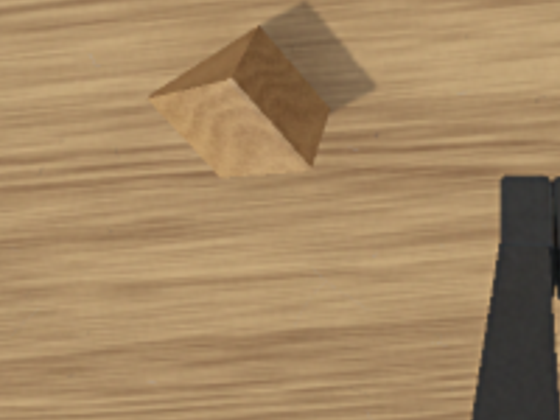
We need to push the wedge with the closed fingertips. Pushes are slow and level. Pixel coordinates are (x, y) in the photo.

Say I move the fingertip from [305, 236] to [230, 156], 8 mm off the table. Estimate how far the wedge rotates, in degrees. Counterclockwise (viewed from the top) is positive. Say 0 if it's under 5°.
-24
